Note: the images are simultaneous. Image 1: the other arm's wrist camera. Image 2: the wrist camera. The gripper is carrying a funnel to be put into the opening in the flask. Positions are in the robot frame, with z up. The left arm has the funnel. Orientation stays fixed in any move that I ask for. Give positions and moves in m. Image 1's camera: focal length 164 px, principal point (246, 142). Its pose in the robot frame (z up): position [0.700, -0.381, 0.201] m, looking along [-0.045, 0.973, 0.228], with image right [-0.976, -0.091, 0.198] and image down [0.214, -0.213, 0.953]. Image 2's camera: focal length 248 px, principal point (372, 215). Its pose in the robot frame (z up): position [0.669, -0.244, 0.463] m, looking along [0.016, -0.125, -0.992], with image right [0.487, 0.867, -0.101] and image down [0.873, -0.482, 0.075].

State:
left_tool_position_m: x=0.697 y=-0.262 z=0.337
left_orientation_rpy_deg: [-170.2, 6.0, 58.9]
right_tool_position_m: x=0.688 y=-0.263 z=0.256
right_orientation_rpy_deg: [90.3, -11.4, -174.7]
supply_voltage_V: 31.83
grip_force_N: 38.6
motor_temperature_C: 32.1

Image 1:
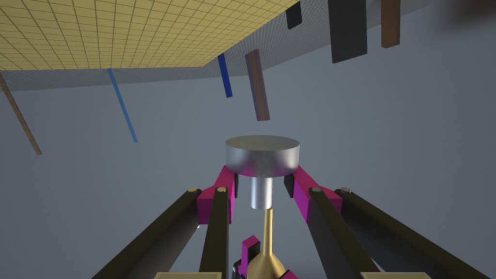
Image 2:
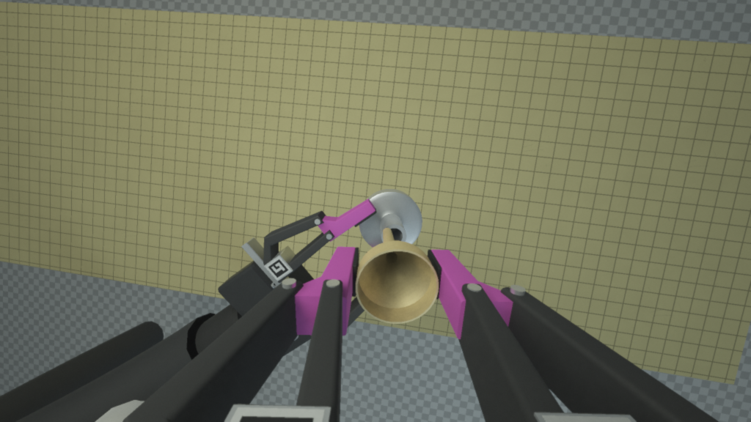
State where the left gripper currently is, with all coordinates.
x=0.697 y=-0.262 z=0.337
